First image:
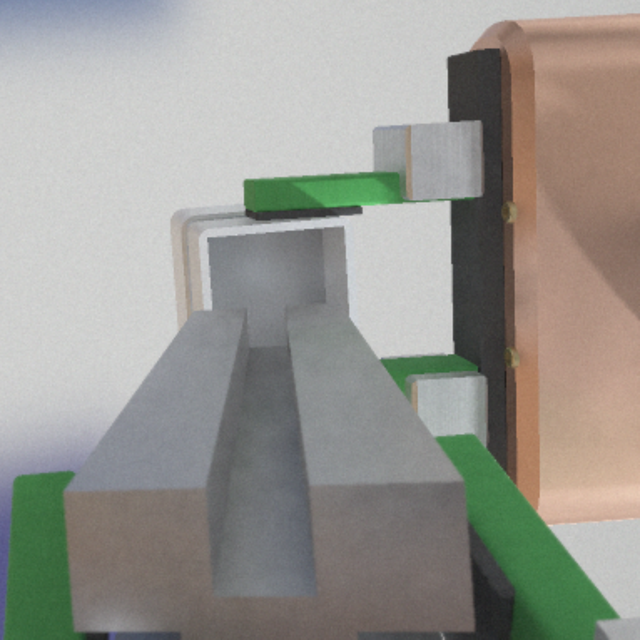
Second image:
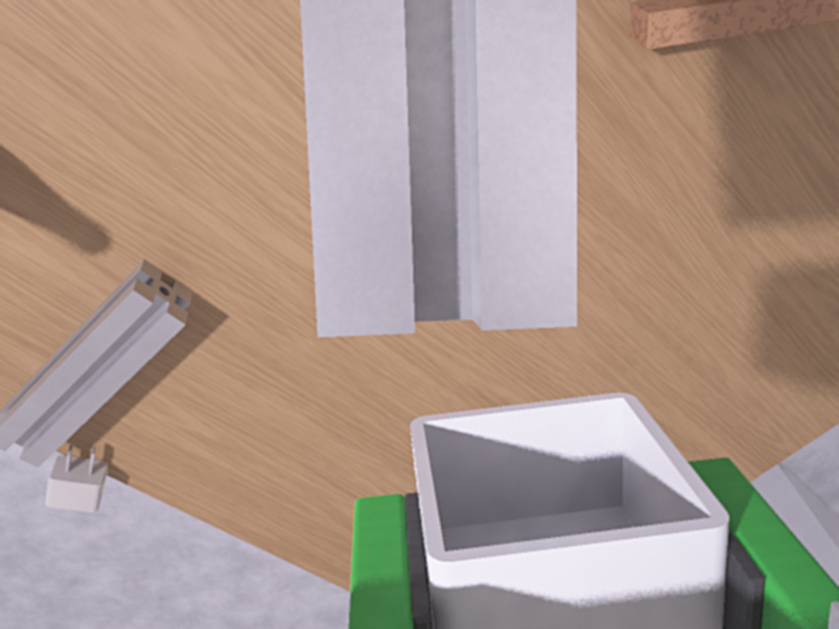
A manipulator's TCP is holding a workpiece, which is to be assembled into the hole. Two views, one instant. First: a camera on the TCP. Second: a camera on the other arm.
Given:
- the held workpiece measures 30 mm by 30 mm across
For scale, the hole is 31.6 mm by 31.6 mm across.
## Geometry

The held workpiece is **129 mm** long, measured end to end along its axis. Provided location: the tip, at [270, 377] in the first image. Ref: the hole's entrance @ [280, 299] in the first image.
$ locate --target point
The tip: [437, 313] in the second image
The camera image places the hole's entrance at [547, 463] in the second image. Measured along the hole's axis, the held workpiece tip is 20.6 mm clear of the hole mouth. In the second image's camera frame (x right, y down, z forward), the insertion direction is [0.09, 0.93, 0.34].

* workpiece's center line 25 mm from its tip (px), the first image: [270, 402]
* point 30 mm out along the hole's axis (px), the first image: [313, 324]
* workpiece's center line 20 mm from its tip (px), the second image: [433, 163]
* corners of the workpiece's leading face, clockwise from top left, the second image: [331, 304], [524, 296], [576, 326], [317, 337]
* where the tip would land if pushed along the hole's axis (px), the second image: [449, 446]
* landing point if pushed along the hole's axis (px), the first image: [251, 356]
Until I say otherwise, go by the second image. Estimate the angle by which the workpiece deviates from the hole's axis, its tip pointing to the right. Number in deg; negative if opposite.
-2.7
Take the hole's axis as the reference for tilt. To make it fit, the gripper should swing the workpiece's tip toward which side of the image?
Right
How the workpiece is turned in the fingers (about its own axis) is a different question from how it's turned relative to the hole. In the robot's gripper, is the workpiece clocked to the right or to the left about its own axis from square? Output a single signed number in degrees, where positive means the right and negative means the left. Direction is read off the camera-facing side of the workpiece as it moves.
-0.5
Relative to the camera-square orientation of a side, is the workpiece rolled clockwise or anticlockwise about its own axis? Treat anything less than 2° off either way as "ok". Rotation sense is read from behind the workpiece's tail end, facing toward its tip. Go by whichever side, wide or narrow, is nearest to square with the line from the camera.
anticlockwise
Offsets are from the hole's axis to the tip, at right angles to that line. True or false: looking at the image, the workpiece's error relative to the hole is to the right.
False
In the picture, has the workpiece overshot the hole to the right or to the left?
It has overshot to the left.
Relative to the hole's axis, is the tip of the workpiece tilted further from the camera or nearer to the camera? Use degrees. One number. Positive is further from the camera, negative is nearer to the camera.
-12.2
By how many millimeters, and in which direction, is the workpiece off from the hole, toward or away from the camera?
5.7 mm away from the camera
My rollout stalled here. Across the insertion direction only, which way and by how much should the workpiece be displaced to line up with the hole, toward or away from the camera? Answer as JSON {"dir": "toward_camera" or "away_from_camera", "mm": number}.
{"dir": "toward_camera", "mm": 5.7}
